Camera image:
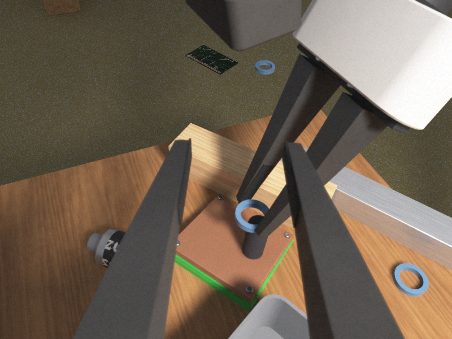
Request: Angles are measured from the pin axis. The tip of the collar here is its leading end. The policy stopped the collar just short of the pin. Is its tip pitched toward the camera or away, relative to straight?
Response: Its tip is pitched away from the camera.
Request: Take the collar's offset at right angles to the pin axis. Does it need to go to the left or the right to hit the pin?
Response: right
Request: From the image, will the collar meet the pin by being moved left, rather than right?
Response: No
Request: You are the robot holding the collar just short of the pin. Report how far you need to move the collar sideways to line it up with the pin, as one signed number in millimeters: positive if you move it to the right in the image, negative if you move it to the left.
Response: +7 mm
